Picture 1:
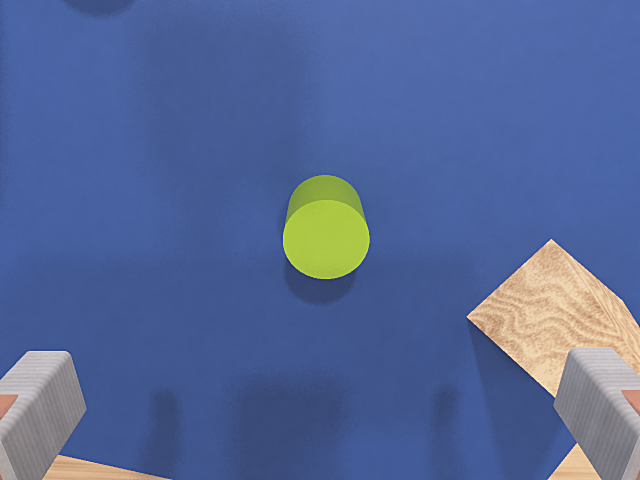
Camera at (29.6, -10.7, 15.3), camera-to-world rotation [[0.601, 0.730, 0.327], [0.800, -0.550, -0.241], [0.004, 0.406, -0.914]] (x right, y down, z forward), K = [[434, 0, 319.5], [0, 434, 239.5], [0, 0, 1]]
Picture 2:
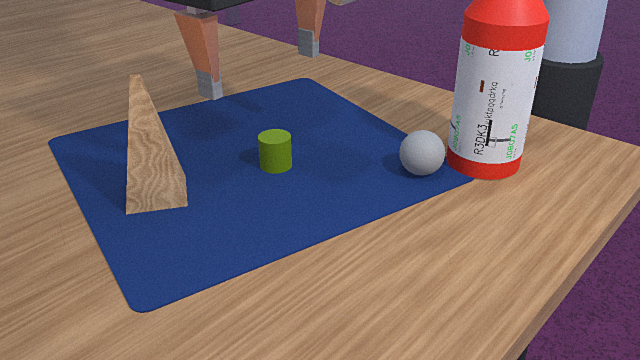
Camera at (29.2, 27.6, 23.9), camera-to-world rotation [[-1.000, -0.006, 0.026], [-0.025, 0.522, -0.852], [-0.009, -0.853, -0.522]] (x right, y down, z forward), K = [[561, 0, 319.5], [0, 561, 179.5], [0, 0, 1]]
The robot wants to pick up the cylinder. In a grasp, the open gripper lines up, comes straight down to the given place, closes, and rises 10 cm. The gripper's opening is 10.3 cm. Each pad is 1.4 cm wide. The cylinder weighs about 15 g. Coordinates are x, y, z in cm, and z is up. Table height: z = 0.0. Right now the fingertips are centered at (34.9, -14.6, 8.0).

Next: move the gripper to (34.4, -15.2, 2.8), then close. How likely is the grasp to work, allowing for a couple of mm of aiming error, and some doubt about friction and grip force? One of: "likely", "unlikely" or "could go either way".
could go either way
